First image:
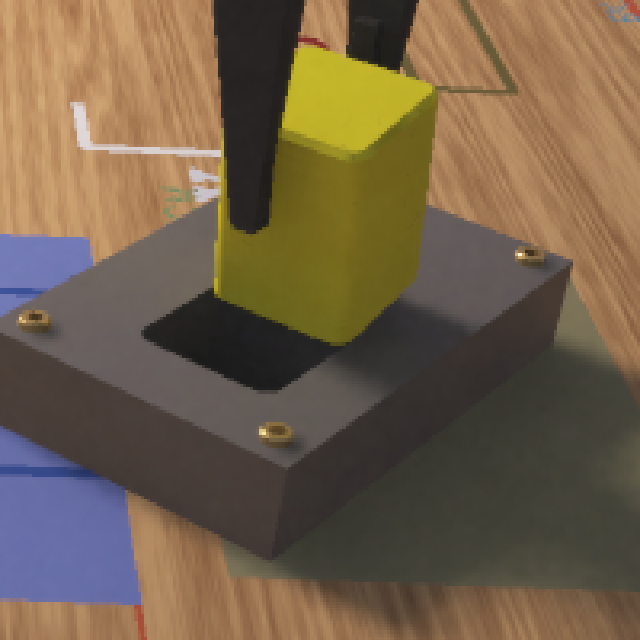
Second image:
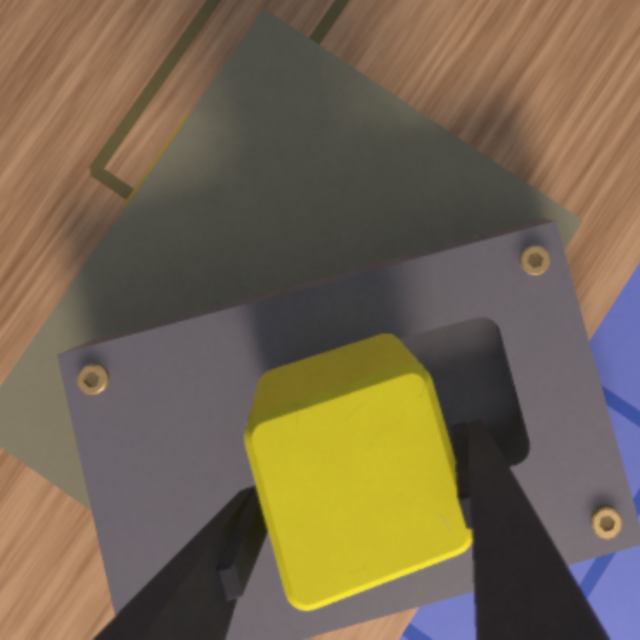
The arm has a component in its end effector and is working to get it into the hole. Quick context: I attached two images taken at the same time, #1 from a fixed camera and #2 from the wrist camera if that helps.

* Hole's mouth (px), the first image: [246, 335]
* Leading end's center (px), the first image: [315, 287]
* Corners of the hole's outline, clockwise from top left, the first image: [132, 334], [225, 279], [359, 336], [269, 397]
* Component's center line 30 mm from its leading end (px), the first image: [329, 127]
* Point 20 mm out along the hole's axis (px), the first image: [264, 222]
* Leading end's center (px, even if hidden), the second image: [346, 424]
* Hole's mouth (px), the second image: [442, 405]
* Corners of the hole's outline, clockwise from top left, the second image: [351, 351], [495, 312], [534, 460], [389, 500]
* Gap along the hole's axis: 3.1 mm
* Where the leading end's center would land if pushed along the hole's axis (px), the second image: [348, 419]
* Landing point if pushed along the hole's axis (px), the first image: [312, 304]
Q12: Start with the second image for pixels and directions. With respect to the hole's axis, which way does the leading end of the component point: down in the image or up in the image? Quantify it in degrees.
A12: Down, 2°
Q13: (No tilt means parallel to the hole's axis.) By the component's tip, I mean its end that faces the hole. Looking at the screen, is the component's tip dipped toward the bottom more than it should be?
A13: Yes
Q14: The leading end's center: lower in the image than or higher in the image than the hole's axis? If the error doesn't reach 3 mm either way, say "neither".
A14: neither
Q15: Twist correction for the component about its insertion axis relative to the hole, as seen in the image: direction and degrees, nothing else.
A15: clockwise 2°
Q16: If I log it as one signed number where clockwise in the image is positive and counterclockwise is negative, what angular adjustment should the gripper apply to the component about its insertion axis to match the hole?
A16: 2°
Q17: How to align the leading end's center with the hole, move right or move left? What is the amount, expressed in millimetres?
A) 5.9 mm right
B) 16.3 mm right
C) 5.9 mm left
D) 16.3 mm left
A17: B
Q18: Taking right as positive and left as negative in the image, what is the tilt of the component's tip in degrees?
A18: -9°
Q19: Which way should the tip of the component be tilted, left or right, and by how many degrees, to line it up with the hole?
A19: Right, 9 degrees
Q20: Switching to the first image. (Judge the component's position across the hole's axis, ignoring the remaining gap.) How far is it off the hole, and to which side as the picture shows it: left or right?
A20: 9.6 mm to the right
